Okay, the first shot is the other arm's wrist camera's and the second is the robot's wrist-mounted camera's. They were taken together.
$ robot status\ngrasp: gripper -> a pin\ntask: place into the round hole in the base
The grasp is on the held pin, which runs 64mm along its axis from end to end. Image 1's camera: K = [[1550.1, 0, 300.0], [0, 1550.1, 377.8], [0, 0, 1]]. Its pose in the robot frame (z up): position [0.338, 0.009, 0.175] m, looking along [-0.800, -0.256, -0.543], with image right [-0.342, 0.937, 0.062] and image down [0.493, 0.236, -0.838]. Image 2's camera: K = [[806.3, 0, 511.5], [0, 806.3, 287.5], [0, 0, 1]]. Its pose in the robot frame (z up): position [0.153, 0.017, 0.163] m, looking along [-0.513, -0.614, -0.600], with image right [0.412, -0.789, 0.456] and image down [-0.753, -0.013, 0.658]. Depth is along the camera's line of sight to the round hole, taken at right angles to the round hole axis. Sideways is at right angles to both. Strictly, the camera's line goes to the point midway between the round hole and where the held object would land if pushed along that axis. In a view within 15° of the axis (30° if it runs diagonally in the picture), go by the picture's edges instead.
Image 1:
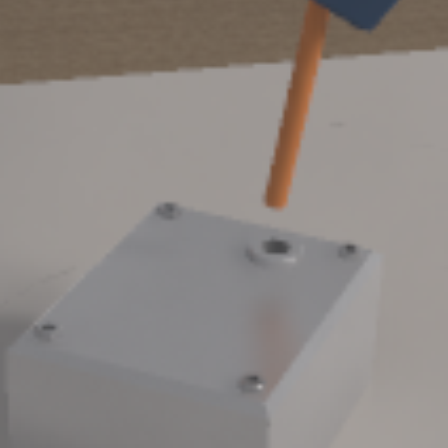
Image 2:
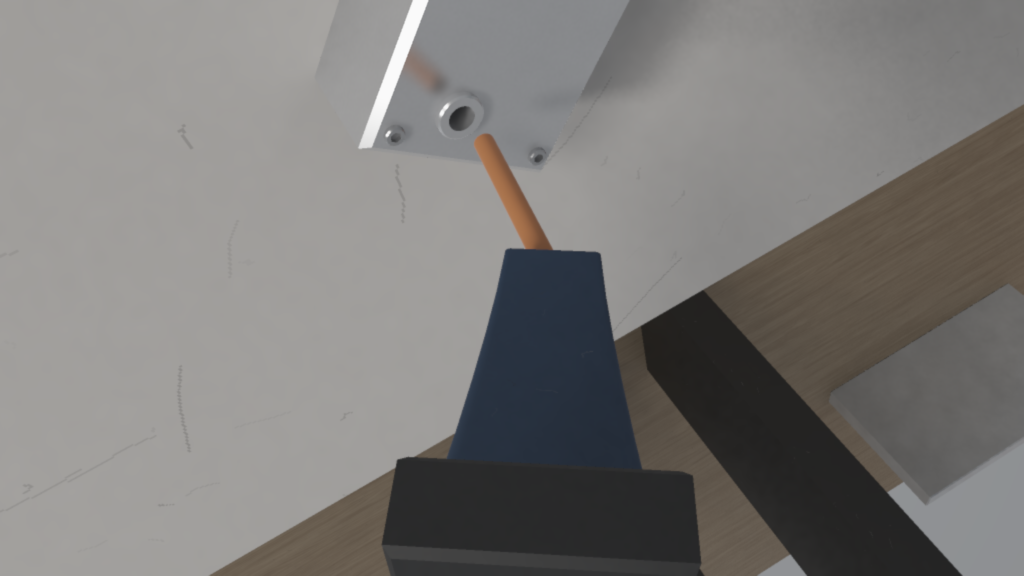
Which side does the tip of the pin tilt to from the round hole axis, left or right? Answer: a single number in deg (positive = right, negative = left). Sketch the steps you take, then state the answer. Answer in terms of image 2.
Tip at (483, 141)
30 mm back along its center line: (533, 237)
If it were straight, that would be at (555, 232)
The difference has a component of 20.6 px left
At about 5.55 px/mm, that's 20.6 / 5.55 = 3.7 mm
Its back end leans asin(3.7 / 30) = 7° that way, so its tip points right
So: 7
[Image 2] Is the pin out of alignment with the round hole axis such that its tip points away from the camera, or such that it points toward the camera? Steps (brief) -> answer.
If it were straight, the pin would be seen about 44° from end-on
It's seen about 39° from end-on
Its back end leans 44 - 39 = 5° toward the camera, so its tip points away from the camera
So: away
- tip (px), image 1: (274, 204)
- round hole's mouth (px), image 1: (275, 247)
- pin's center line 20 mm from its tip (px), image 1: (296, 107)
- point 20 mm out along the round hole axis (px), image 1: (281, 151)
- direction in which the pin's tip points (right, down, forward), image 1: [-0.21, 0.82, 0.53]
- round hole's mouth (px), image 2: (461, 118)
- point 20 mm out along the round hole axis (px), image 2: (504, 173)
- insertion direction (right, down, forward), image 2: [-0.46, -0.66, 0.60]
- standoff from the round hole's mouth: 9.2 mm
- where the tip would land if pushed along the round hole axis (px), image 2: (464, 117)
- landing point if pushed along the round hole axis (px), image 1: (271, 247)
